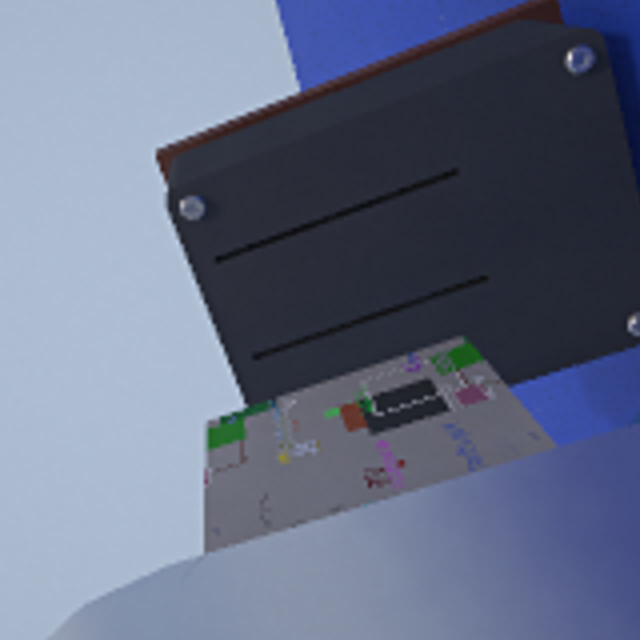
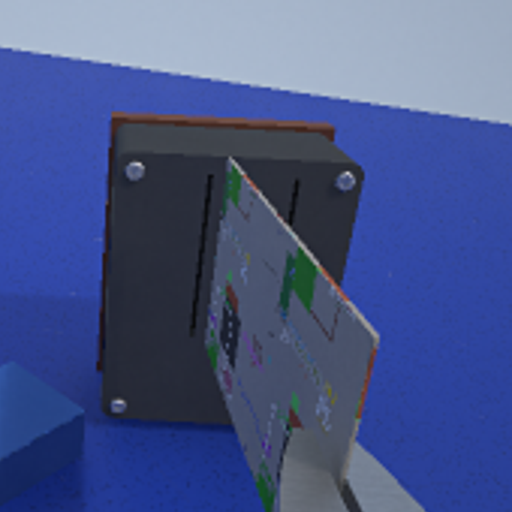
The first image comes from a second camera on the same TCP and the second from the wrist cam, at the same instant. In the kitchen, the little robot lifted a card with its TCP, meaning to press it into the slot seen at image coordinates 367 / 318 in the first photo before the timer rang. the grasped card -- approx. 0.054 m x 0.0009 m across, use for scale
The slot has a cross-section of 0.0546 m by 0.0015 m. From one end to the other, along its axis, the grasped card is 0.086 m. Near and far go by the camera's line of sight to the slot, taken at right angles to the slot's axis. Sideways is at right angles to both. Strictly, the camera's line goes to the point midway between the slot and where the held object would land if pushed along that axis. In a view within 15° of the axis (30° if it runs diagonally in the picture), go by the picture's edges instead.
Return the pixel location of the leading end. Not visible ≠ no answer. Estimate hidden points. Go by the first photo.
(331, 381)

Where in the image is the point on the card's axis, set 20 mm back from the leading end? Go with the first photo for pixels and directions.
(345, 422)

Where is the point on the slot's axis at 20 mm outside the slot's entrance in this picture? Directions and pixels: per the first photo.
(386, 353)

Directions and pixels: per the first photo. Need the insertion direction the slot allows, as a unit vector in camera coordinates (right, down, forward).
[0.07, -0.36, 0.93]

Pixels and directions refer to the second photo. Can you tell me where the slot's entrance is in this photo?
(200, 260)

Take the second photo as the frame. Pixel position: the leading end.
(217, 256)

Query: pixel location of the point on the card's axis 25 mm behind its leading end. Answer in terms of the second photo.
(240, 301)

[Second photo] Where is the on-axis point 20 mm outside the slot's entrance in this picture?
(209, 290)

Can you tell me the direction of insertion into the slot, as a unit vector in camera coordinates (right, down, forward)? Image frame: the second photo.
[0.03, -0.39, 0.92]

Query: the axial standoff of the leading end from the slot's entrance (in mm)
24.4 mm

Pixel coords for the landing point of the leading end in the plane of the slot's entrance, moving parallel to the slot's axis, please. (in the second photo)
(205, 223)

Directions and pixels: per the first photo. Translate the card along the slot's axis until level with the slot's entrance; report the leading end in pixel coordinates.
(315, 335)

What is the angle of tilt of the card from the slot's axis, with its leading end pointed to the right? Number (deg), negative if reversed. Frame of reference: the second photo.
-3

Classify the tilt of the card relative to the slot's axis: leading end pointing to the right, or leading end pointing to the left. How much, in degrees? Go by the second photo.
left, 3°
